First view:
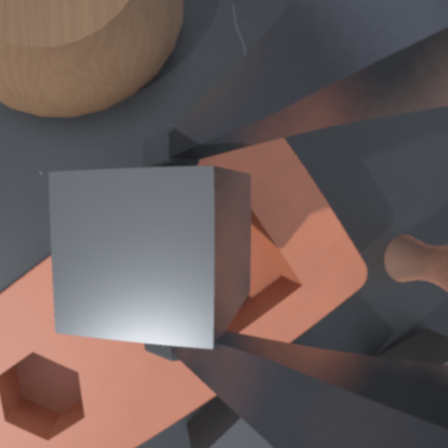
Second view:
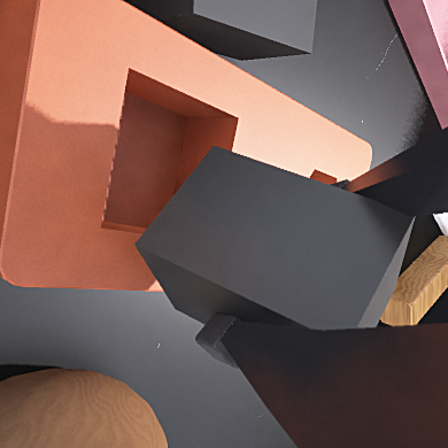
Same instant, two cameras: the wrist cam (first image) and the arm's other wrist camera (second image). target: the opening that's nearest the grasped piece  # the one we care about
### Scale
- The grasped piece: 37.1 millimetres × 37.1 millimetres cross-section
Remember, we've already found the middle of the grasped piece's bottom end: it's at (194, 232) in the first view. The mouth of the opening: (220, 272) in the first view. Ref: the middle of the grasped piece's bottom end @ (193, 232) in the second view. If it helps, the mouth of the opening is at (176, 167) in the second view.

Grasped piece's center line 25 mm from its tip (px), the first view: (172, 240)
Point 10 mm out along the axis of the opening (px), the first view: (224, 276)
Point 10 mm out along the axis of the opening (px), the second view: (197, 170)
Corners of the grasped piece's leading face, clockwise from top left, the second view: (213, 145), (235, 223), (174, 309), (134, 244)
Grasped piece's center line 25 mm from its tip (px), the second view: (264, 263)
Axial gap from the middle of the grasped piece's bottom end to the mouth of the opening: 13.6 mm
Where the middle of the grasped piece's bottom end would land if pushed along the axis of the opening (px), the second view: (165, 225)
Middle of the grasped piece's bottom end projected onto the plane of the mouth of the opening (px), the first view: (190, 230)
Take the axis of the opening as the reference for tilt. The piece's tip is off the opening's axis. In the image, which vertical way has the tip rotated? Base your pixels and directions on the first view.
Up
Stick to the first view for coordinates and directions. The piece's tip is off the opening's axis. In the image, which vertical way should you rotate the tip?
Down
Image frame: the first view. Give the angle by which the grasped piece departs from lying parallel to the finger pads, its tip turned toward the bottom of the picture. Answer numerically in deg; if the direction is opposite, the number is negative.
-7
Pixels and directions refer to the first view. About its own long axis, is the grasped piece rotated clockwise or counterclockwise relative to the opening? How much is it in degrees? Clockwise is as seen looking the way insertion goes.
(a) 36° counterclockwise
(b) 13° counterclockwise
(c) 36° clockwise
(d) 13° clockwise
c
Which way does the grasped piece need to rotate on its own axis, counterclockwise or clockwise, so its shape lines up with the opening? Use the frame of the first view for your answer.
Counterclockwise
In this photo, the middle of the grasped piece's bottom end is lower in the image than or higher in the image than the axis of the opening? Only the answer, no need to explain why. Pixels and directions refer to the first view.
Higher
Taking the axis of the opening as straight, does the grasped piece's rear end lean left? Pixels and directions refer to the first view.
Yes
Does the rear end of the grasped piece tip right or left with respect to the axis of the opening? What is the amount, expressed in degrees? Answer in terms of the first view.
20° left
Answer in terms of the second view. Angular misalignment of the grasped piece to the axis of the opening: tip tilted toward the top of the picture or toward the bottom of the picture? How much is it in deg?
9° up
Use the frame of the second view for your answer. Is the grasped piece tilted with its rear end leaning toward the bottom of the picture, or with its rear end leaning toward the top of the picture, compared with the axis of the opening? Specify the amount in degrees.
9° down
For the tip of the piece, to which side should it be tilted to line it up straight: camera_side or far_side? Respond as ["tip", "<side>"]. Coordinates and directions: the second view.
["tip", "far_side"]
